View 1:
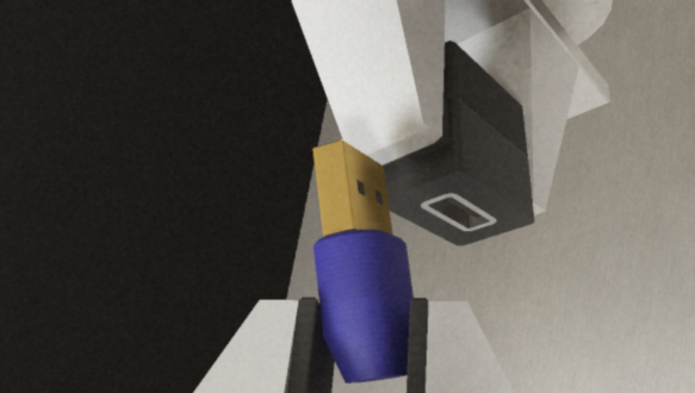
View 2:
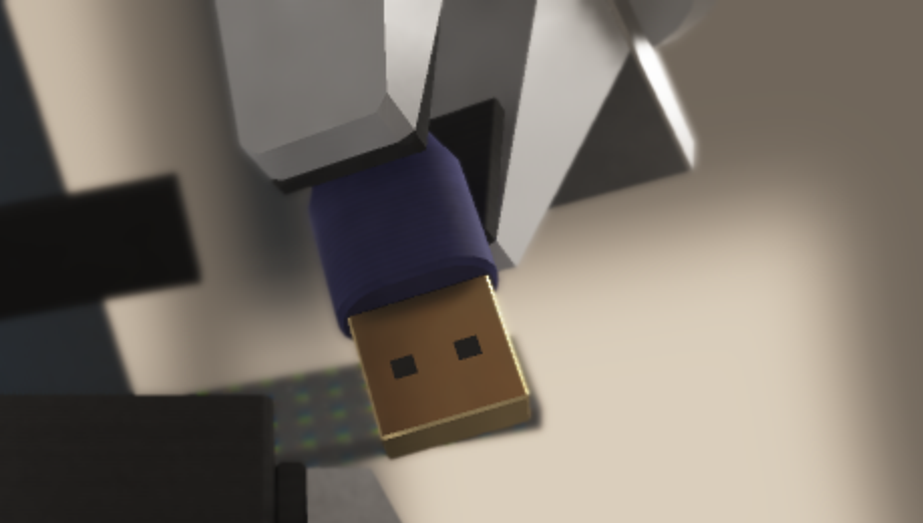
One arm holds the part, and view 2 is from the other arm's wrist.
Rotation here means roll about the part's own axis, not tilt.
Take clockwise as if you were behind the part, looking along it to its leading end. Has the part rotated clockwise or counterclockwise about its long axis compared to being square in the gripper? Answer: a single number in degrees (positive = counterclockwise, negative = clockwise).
19
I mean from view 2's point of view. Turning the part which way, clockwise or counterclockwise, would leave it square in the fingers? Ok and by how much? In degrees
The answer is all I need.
counterclockwise, 19°
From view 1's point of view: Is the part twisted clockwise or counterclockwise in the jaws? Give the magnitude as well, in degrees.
counterclockwise, 19°
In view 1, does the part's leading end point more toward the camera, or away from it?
away
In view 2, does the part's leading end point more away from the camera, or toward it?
toward
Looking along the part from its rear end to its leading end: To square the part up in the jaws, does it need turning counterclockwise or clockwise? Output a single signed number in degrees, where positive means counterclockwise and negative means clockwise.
-19
